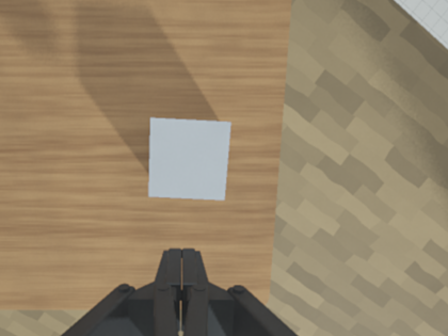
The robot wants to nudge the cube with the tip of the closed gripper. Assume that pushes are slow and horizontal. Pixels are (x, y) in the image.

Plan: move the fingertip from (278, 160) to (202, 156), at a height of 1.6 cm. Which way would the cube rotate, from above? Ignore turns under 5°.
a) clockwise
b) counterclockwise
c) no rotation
c
